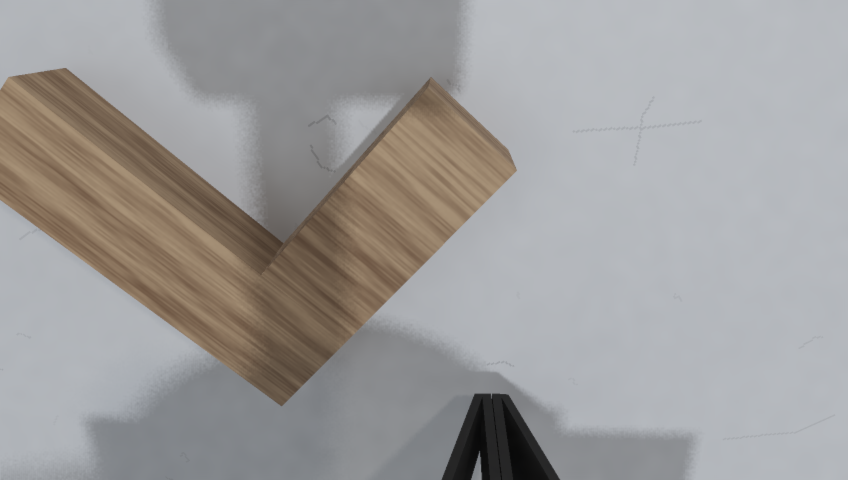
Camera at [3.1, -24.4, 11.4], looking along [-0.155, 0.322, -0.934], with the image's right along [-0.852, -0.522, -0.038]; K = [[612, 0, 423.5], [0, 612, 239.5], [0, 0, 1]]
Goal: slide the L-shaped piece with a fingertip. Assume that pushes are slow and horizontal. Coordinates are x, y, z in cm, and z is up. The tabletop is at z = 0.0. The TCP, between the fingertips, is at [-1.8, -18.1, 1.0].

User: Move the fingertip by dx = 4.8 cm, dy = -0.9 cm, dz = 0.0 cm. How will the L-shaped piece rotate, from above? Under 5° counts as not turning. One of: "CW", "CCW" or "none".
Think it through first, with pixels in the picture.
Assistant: The push goes from [490, 421] to [303, 274].
In the picture, it goes mostly left.
The center of mass is at [256, 229]. Projected to the push's height, it's at [253, 233].
The push's line passes through the center of mass.
Pushing left, through the center of mass, slides it with almost no turn.
Answer: none
